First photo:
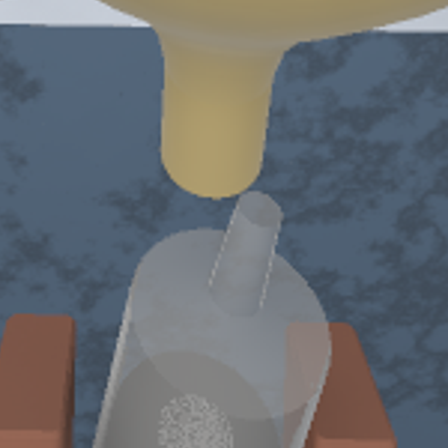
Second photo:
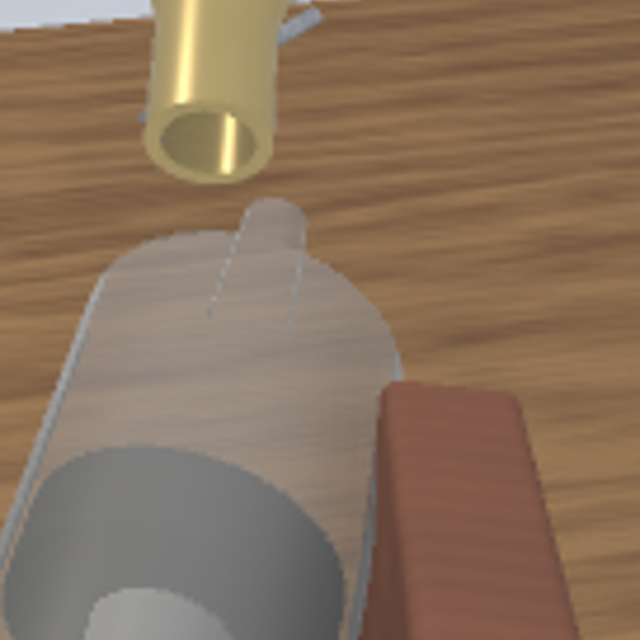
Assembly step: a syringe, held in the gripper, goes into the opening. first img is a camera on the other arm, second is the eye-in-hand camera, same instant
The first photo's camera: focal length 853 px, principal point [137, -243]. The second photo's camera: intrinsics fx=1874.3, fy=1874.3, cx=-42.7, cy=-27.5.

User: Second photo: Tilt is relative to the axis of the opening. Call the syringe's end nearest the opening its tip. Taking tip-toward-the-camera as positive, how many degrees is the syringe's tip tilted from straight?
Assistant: -11 degrees
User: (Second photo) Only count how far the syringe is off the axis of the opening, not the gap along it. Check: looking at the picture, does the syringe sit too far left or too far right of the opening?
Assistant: Too far right
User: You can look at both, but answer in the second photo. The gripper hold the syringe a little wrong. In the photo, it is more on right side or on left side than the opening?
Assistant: Right side
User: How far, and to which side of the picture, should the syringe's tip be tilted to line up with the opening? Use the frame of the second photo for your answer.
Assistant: 9° to the left
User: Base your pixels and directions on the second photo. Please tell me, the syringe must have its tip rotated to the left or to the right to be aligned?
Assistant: To the left.
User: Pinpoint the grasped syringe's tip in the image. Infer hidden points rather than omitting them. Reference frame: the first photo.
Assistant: [259, 208]
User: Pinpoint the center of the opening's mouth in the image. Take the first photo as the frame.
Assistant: [211, 151]
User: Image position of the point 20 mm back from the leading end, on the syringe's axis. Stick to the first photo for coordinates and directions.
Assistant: [219, 349]
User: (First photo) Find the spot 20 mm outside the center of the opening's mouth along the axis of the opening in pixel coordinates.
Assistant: [200, 270]
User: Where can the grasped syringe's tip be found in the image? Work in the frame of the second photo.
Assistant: [276, 221]
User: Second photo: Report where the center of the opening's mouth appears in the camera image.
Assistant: [208, 143]
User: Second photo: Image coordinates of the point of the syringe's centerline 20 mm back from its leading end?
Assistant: [225, 408]
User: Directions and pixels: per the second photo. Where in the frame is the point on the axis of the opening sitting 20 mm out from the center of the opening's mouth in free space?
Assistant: [193, 351]
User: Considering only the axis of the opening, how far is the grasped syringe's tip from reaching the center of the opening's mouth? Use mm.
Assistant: 7.9 mm
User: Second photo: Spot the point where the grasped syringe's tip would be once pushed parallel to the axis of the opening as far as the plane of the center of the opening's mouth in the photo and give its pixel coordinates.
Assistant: [279, 143]
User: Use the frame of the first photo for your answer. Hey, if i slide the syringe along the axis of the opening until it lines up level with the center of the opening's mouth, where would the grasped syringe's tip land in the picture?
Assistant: [266, 158]
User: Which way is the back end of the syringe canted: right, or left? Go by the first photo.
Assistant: It's canted left.
